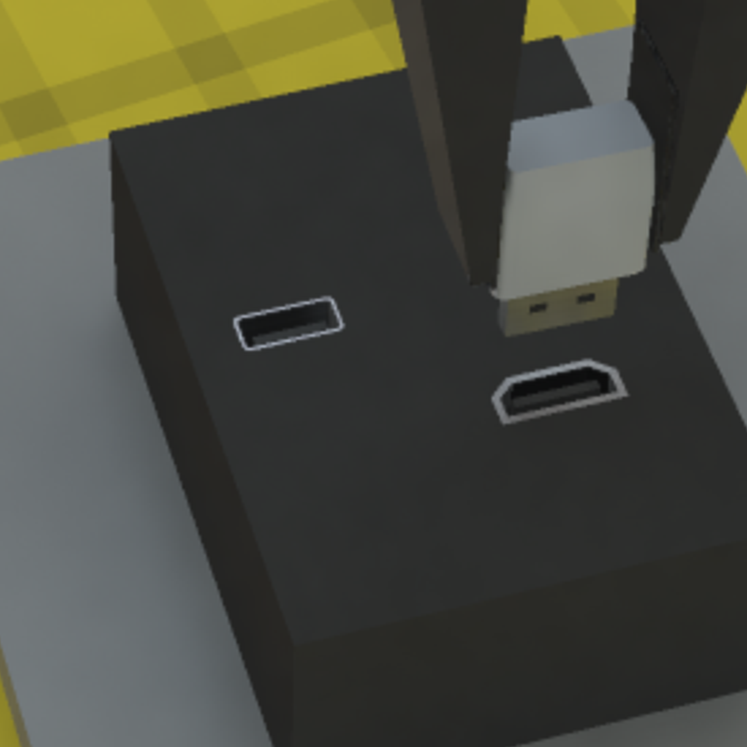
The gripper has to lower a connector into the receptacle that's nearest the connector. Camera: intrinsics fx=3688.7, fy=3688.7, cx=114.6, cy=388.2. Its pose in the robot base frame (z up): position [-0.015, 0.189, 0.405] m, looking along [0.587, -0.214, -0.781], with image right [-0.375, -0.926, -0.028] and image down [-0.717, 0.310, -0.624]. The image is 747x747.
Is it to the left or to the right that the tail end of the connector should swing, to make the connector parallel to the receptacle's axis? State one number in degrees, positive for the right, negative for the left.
-0.2
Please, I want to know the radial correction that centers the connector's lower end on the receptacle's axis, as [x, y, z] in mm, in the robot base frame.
[-3.1, 0.3, 0.0]
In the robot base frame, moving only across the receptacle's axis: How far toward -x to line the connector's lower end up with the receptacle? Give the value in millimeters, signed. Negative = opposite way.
3.1
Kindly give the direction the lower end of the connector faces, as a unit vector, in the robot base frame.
[-0.06, 0.04, -1.00]
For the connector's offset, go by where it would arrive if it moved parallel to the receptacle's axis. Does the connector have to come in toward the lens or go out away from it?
in
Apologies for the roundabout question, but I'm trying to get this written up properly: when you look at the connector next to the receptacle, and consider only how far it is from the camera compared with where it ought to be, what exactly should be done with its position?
Move it closer to the camera
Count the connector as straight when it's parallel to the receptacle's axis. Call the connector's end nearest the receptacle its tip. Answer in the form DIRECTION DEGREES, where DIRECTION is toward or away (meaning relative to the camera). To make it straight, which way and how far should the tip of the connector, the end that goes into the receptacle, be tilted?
away 4.2
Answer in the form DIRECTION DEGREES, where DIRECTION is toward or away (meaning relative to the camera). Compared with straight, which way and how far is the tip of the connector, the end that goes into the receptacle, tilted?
toward 4.2
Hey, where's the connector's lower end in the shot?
(553, 314)
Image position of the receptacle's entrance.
(556, 389)
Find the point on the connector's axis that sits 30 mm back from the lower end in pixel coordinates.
(572, 136)
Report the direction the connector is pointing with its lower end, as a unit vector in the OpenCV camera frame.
[0.01, 0.68, 0.73]
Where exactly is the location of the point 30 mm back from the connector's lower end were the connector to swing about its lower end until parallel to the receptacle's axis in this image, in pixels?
(569, 149)
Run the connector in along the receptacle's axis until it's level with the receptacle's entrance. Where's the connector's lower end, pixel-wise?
(547, 371)
